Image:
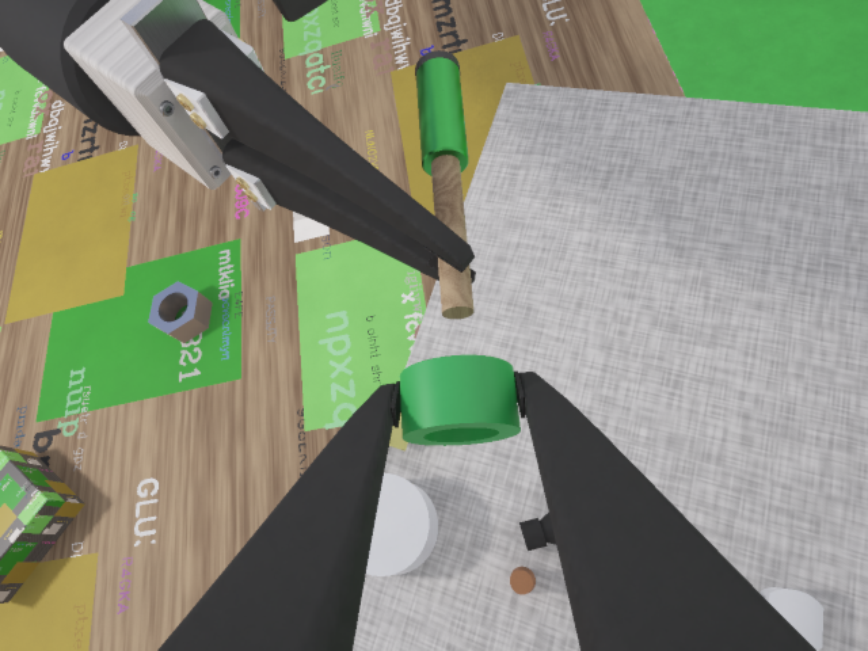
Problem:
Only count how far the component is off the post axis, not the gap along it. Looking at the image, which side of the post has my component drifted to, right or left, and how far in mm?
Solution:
Left, 1.9 mm
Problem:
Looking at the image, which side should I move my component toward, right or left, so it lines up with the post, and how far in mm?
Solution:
Right, 1.9 mm
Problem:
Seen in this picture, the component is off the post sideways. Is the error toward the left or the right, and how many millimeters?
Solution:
Toward the left, 1.9 mm
